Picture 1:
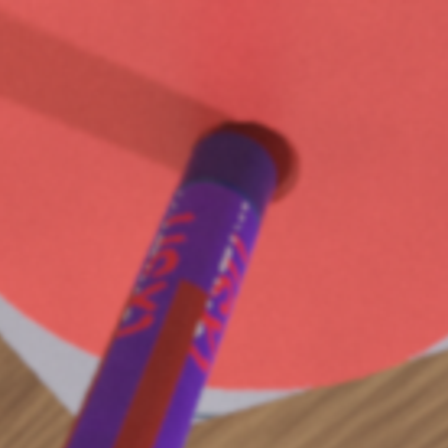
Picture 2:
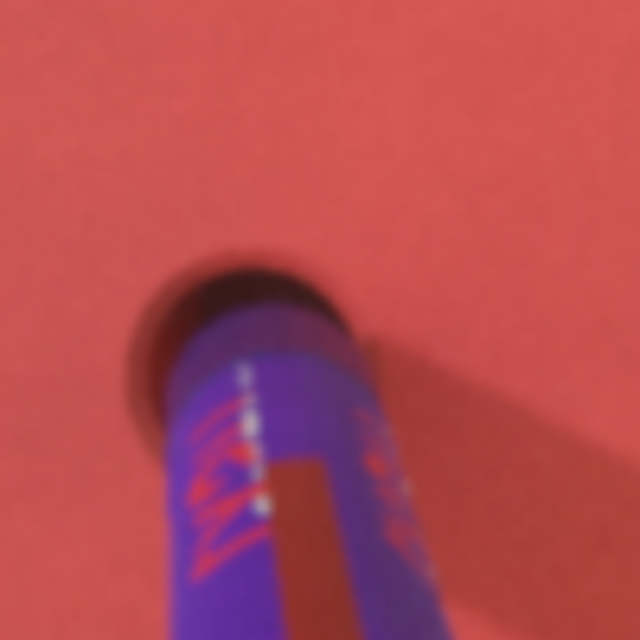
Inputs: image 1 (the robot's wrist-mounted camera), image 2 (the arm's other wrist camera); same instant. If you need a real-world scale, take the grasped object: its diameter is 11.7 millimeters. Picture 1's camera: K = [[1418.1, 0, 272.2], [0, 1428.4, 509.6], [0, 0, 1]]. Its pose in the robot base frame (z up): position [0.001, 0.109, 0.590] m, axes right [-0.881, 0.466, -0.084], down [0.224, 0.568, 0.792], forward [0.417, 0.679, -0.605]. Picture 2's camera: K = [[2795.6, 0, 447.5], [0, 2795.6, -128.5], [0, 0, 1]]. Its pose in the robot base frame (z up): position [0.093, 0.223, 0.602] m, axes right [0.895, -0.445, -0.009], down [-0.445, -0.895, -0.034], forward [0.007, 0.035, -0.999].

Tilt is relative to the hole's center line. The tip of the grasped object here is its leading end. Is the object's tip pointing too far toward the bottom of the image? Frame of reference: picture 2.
No
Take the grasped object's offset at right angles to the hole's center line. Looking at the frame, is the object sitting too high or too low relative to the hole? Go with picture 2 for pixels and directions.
Too low
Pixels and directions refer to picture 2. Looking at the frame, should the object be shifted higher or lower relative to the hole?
Higher
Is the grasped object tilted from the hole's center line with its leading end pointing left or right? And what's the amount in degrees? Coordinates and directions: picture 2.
6.6° left
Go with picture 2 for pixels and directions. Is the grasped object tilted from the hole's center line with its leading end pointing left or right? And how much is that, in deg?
6.6° left
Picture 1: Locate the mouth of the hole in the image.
(245,164)
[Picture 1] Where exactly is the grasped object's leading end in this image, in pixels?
(233,168)
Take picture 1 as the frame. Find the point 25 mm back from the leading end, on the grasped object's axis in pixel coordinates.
(187,287)
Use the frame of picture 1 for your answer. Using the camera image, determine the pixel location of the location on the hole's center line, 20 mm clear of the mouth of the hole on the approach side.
(229,271)
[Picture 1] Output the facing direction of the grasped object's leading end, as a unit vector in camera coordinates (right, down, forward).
[0.20, -0.71, 0.67]
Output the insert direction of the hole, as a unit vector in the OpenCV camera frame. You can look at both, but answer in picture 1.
[0.08, -0.79, 0.60]
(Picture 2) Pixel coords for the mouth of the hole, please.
(252,376)
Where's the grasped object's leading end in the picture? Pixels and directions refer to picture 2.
(270,403)
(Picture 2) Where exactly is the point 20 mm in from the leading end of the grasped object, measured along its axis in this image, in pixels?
(288,512)
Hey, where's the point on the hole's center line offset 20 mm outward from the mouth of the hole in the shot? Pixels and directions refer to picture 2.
(220,436)
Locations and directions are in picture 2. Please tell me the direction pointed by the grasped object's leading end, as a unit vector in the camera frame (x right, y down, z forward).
[-0.11, -0.07, 0.99]
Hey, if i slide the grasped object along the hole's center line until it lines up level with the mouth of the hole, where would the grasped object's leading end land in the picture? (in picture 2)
(273,397)
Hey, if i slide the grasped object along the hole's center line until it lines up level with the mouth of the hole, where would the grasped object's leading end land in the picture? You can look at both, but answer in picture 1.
(235,157)
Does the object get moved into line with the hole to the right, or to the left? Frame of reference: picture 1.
right
